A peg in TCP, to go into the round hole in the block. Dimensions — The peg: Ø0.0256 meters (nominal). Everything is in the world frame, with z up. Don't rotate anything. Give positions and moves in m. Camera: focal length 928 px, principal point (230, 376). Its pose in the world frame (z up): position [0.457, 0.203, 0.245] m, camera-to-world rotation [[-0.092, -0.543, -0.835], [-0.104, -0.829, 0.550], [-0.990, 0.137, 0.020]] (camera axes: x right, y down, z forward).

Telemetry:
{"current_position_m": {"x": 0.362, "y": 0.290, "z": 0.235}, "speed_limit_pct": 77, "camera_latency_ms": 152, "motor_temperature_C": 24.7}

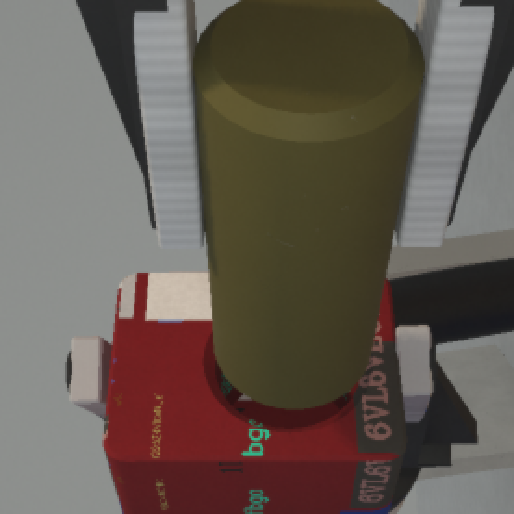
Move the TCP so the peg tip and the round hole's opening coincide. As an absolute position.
{"x": 0.351, "y": 0.295, "z": 0.235}

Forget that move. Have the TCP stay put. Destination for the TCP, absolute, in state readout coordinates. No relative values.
{"x": 0.362, "y": 0.290, "z": 0.235}
